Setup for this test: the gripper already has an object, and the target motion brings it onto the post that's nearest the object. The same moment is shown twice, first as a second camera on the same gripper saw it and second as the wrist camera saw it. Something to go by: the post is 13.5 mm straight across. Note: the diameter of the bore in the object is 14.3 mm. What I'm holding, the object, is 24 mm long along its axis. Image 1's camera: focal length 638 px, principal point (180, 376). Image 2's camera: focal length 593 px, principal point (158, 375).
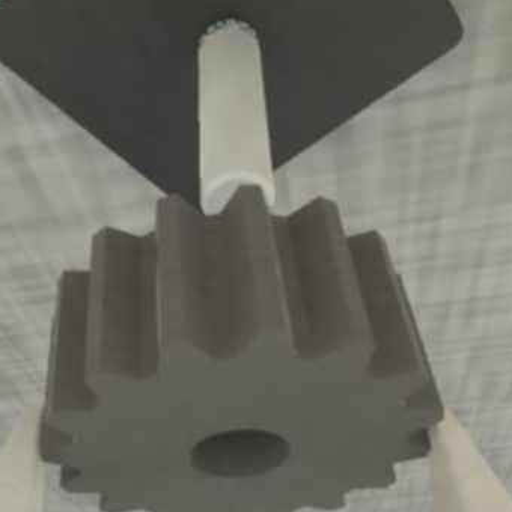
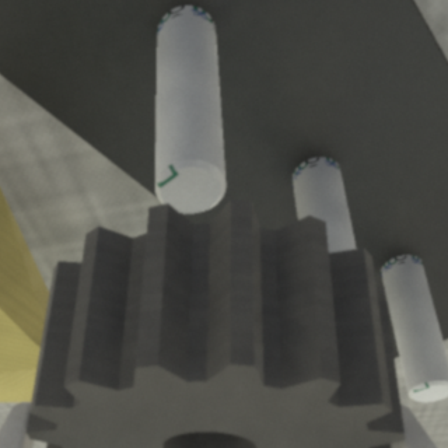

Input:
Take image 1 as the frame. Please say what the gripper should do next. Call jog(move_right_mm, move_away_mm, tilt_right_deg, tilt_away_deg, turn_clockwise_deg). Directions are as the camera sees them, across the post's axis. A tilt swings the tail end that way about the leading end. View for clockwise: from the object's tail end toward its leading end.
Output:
jog(3.0, 1.0, -3, 2, 0)

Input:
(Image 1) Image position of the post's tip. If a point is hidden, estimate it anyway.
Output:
(237, 204)

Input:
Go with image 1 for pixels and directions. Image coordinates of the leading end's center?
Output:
(225, 323)

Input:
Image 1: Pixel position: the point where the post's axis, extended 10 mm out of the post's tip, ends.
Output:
(239, 243)

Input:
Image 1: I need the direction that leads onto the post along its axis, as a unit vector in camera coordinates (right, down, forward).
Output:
[0.01, -0.84, 0.54]

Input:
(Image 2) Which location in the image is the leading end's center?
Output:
(212, 315)

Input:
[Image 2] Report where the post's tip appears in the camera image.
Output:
(190, 191)

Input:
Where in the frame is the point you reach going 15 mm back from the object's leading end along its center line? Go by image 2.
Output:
(210, 396)

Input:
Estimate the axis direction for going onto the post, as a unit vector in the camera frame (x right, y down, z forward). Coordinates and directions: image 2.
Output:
[0.01, -0.87, 0.49]

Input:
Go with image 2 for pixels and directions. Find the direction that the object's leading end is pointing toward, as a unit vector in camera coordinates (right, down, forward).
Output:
[0.06, -0.89, 0.45]

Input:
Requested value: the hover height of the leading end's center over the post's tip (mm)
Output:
28.1

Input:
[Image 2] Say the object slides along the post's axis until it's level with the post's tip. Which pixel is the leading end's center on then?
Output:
(206, 194)

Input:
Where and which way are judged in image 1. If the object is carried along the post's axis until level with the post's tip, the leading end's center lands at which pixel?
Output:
(220, 201)
